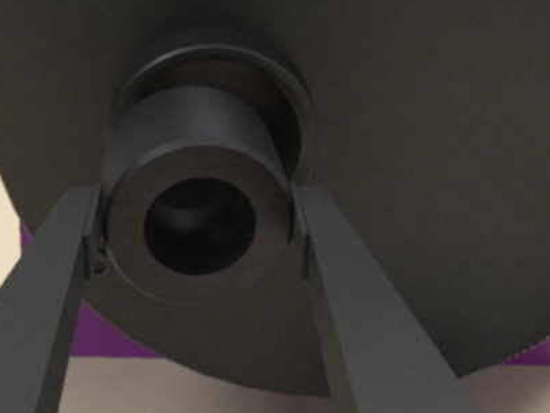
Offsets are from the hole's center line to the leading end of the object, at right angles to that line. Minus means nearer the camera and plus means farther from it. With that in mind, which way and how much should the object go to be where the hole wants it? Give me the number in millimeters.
+2.3 mm
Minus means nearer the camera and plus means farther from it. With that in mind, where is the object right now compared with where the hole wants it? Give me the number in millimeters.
-2.3 mm
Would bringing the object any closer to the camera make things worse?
Yes
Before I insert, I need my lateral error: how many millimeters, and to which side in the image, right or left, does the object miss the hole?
3.7 mm, left
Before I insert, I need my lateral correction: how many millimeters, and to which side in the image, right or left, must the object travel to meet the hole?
3.7 mm, right
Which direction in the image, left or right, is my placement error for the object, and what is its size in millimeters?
Left, 3.7 mm
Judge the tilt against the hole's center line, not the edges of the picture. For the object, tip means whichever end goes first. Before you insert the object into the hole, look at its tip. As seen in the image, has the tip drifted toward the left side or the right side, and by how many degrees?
The left side, 6 degrees
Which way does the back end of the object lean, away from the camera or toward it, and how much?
Away from the camera, 3 degrees.
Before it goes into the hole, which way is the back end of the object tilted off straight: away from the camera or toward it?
The back end is tilted 3° away from the camera.
